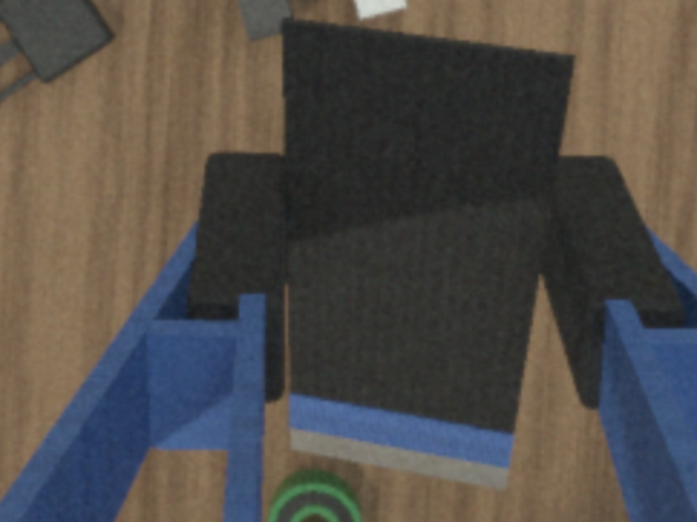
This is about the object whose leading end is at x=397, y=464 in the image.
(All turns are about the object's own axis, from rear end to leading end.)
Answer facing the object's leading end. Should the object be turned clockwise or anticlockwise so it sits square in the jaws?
clockwise

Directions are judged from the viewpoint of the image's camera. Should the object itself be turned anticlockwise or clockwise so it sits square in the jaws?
anticlockwise

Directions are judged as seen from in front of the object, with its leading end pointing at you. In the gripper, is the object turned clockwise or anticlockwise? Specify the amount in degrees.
anticlockwise, 11°
